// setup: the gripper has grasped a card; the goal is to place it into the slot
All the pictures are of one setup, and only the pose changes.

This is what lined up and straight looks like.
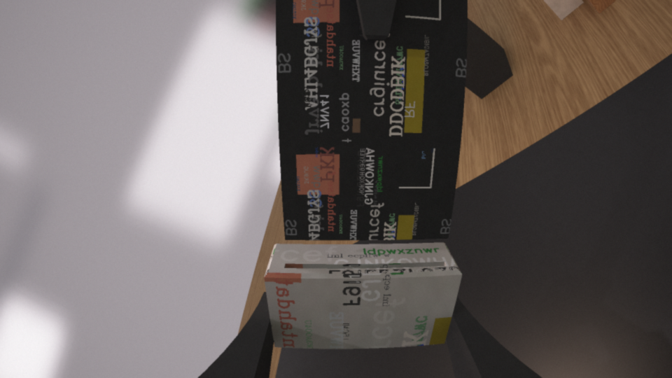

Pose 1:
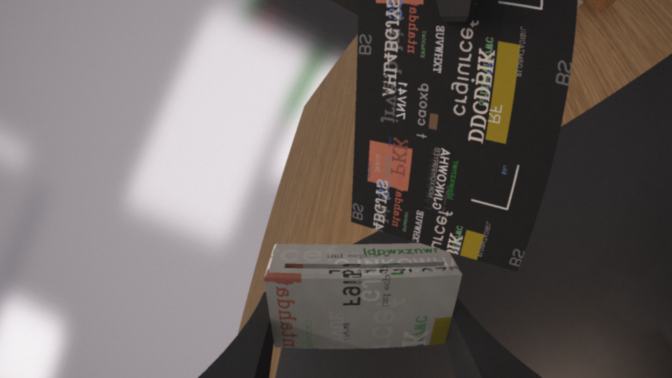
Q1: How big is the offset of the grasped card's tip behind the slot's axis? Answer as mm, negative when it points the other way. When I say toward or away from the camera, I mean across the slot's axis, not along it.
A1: -6.7
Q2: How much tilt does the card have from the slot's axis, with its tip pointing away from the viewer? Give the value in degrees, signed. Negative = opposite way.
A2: 5
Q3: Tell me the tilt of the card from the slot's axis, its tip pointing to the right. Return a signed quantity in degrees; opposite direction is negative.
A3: -2
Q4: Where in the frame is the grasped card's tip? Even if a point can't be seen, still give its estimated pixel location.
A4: [431, 246]
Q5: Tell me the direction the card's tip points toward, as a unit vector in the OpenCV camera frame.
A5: [-0.02, 0.89, 0.45]

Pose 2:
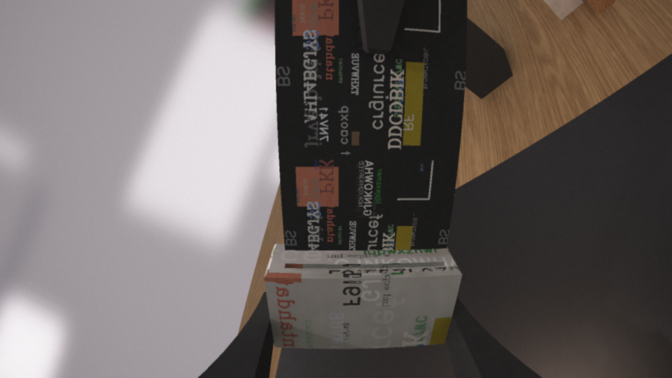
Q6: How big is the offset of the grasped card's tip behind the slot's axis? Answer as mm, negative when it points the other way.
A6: -0.3
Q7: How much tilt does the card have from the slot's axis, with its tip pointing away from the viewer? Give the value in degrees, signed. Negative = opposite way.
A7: 0
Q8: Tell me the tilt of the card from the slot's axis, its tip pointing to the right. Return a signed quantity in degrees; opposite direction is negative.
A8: 0
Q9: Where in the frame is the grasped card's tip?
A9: [367, 250]
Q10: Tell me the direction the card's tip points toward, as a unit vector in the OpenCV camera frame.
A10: [0.00, 0.93, 0.36]

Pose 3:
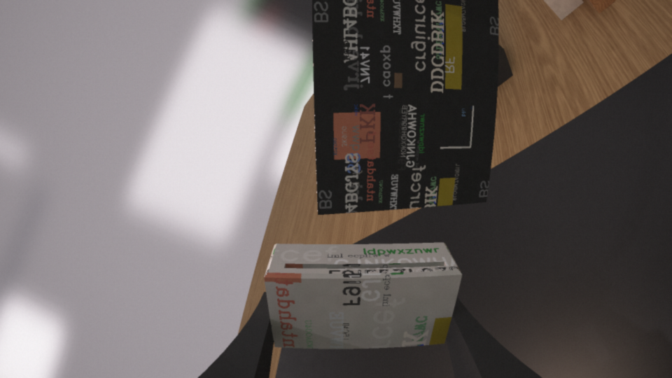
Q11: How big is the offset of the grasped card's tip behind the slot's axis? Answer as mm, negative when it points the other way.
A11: -3.0
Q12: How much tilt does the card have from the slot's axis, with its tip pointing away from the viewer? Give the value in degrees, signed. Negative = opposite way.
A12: -1
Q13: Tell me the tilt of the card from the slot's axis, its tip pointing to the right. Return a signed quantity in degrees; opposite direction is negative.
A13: 1
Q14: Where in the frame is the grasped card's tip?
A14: [408, 208]
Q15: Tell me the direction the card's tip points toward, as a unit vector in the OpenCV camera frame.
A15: [0.02, 0.94, 0.34]

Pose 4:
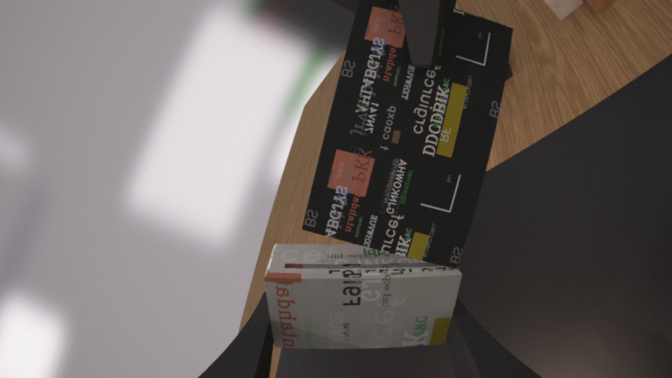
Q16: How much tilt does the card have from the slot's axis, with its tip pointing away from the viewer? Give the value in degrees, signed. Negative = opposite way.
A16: -15
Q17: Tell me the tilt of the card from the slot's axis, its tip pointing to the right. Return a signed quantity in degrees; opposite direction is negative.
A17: -12
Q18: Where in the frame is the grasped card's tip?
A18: [380, 250]
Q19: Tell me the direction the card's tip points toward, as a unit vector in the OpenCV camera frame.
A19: [-0.24, 0.96, 0.12]

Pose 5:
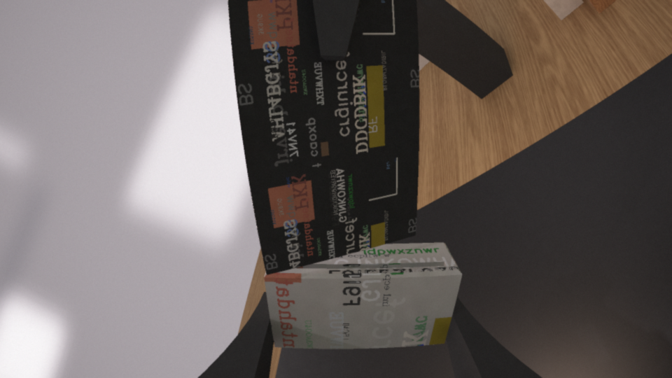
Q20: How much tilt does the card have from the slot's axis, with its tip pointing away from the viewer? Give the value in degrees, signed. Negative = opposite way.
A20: 2
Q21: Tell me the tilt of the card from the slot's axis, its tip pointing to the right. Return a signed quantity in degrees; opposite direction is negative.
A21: 3
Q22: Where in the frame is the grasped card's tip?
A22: [345, 254]
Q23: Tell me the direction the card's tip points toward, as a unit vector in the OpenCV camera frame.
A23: [0.06, 0.92, 0.39]

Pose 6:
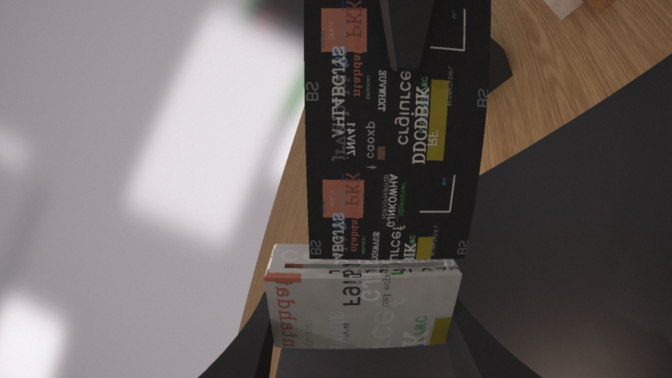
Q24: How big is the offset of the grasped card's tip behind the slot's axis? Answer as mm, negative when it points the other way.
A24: 2.0
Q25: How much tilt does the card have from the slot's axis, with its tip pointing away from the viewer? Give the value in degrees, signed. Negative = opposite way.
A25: 0
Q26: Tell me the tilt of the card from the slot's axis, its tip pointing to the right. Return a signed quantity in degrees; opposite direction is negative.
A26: 0
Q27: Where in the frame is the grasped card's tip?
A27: [389, 259]
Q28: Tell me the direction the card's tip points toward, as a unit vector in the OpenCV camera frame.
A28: [0.00, 0.93, 0.36]

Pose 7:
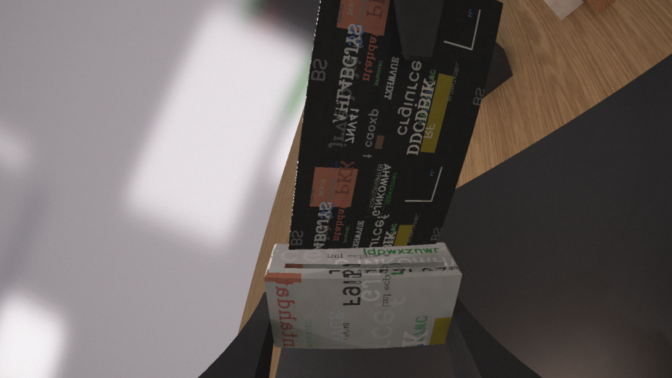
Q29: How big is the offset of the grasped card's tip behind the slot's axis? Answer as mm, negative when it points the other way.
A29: 2.5
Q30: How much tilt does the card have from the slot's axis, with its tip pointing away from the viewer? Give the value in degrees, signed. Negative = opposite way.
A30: 4
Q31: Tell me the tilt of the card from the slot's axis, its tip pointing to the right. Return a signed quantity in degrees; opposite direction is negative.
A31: -9
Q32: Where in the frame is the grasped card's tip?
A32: [368, 247]
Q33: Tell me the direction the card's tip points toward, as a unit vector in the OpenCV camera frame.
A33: [-0.15, 0.89, 0.44]
